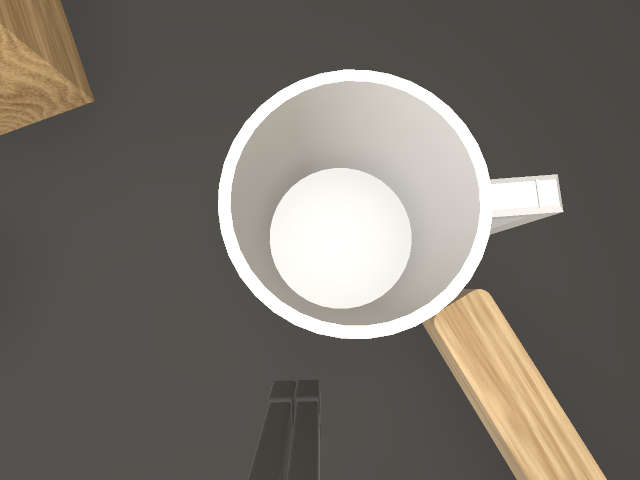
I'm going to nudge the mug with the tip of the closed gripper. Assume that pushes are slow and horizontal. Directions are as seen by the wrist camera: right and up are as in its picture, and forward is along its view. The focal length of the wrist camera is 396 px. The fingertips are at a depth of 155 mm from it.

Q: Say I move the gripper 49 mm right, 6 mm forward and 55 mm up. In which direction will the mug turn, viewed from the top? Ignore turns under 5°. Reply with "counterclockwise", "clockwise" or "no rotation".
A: counterclockwise
